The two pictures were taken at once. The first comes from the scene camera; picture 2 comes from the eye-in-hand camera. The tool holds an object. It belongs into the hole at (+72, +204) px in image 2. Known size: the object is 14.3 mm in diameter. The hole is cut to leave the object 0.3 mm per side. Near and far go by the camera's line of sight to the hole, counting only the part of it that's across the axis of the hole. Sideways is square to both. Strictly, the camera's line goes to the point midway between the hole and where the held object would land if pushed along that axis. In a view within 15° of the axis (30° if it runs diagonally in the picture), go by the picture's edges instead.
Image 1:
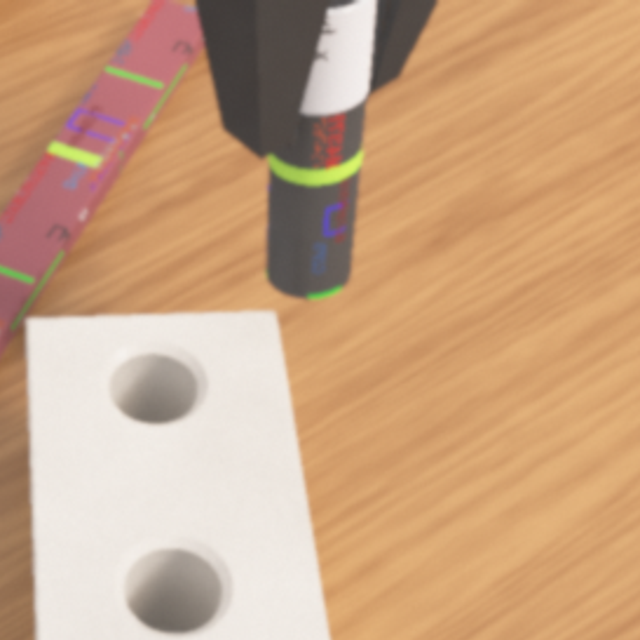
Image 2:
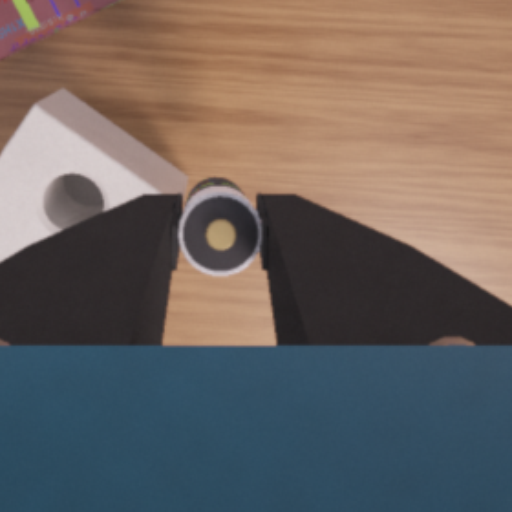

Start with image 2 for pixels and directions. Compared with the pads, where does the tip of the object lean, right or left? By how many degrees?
1° left

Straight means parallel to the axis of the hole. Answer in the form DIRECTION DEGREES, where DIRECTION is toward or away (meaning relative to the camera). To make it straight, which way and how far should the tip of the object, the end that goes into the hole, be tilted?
toward 10

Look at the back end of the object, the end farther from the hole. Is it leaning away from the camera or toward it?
Toward it

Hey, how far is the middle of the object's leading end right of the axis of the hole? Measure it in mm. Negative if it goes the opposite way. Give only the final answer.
+32.0

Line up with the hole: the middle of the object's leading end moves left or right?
Left

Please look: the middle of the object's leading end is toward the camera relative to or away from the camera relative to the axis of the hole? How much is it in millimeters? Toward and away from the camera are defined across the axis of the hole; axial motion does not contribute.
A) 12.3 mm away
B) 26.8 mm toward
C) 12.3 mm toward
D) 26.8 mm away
C

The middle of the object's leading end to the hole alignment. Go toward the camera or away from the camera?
Away
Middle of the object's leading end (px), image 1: (307, 274)
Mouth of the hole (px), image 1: (153, 382)
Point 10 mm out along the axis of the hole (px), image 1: (157, 341)
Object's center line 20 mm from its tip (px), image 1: (313, 171)
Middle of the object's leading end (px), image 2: (216, 207)
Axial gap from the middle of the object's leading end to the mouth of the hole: 2.4 mm
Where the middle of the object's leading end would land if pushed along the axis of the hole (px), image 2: (216, 204)
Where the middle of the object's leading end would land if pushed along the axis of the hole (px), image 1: (305, 283)

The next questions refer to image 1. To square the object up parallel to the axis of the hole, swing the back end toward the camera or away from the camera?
Toward

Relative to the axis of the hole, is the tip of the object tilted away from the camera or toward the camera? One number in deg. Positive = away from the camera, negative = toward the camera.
-8

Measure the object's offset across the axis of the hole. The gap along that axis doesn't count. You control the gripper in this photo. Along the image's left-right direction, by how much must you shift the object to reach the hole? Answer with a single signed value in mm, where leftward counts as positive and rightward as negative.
+22.3 mm
